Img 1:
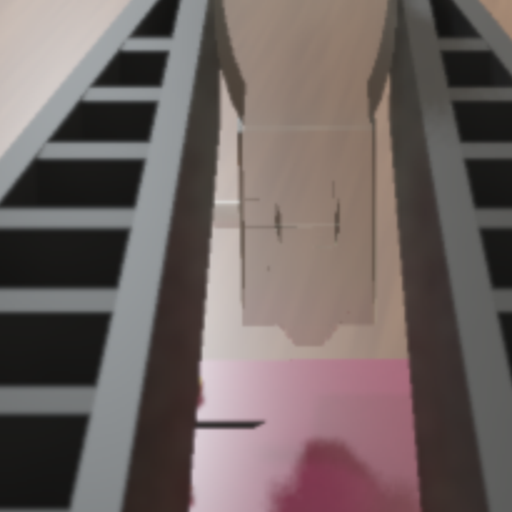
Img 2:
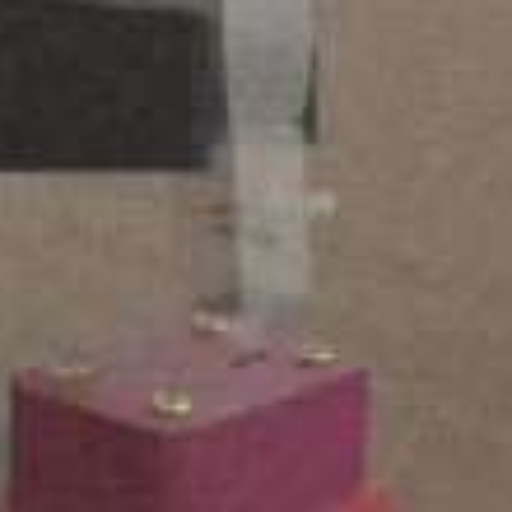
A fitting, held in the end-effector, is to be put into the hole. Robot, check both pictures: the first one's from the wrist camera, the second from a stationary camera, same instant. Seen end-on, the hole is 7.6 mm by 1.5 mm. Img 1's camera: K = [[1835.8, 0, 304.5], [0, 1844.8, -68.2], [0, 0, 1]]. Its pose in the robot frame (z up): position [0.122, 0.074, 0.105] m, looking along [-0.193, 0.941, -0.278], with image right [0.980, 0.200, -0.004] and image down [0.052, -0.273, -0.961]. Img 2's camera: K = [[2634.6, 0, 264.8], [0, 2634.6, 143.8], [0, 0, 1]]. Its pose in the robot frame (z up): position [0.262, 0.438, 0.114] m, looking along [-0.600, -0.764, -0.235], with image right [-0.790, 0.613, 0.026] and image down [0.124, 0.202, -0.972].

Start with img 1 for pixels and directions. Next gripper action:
Swing the fitting's top 5° farther from the camera, pivoting on its lower end. Move the fitting 8 mm left and 6 mm closer to the camera. Then guide it straight in.
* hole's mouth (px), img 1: (223, 424)
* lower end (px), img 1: (309, 344)
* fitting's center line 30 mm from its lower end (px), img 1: (305, 41)
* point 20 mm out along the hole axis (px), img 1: (219, 214)
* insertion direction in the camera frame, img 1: [0.00, 0.96, 0.28]
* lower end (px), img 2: (246, 347)
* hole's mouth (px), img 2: (250, 359)
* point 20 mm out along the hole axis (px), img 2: (254, 189)
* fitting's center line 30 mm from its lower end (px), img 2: (234, 78)
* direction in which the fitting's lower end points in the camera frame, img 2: [0.04, 0.98, 0.17]
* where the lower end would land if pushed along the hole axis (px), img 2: (245, 386)
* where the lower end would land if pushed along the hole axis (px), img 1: (309, 389)
